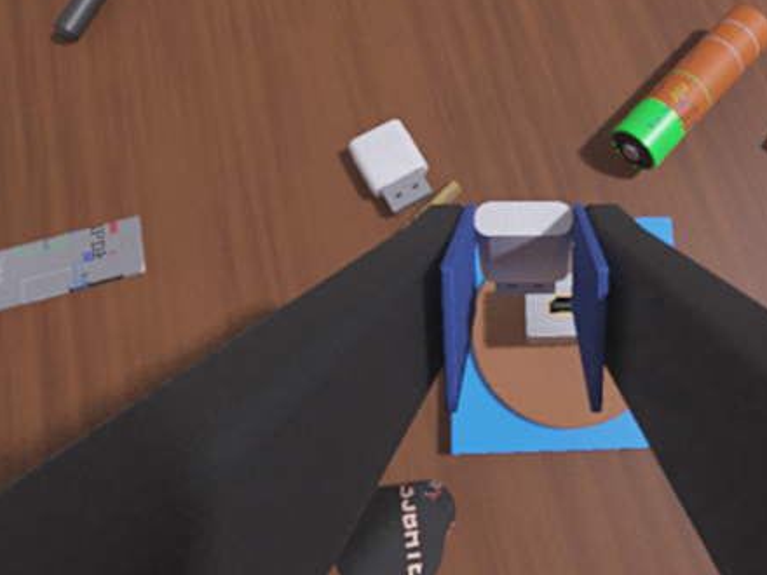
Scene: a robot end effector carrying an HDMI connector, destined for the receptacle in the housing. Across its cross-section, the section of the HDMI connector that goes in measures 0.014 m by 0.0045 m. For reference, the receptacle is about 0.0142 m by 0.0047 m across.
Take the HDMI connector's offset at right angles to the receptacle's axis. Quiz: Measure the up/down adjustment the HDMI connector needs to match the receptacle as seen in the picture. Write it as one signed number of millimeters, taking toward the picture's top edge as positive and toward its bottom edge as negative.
+1.0 mm
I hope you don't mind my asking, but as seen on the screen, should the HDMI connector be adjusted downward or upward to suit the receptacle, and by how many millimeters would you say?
Upward, 1.0 mm
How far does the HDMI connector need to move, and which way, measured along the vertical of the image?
1.0 mm toward the top
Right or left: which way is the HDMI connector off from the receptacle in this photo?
It's off to the left.
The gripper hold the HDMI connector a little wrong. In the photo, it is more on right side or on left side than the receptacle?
Left side
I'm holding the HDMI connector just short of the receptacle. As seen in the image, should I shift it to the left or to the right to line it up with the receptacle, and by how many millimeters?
To the right, 13.9 mm
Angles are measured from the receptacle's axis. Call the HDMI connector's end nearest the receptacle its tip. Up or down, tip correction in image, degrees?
Up 15°
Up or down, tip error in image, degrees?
Down 15°
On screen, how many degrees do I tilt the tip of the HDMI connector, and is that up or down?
15°, up
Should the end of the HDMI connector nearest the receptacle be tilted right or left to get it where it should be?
left
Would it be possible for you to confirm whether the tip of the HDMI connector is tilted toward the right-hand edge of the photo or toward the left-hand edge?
It is tilted toward the right-hand edge.
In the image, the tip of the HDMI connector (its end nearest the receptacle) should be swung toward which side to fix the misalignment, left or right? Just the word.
left
